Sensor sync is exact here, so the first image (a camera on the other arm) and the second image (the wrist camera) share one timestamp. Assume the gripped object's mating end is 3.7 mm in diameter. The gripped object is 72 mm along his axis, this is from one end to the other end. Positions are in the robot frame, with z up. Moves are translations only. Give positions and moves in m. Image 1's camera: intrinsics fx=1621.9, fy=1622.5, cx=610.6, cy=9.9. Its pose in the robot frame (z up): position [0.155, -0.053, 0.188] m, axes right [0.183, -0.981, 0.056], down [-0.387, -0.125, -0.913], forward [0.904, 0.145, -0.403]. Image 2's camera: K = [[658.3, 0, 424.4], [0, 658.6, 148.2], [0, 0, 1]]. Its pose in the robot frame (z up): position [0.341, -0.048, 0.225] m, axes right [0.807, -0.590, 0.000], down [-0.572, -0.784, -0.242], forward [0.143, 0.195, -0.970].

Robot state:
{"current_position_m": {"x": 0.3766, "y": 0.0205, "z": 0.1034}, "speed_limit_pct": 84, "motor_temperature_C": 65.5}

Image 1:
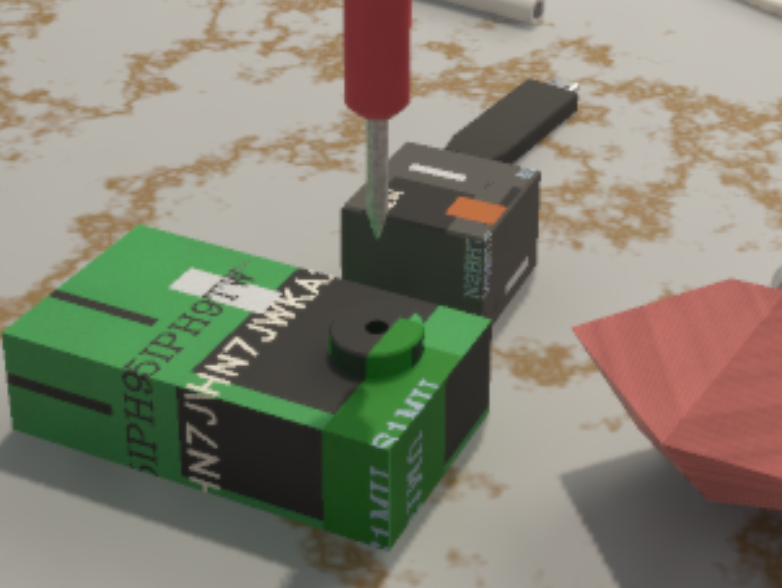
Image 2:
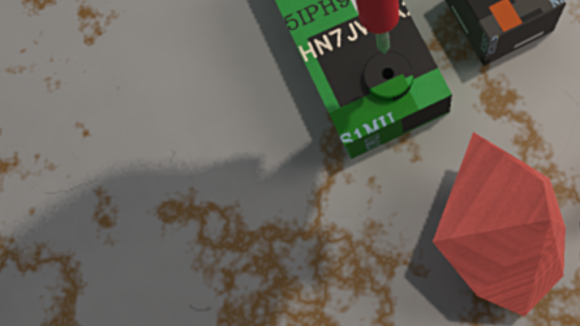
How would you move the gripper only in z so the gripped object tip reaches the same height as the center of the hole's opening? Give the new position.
{"x": 0.3766, "y": 0.0205, "z": 0.0856}

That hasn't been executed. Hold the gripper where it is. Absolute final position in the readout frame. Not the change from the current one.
{"x": 0.3766, "y": 0.0205, "z": 0.1034}

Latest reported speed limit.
84%
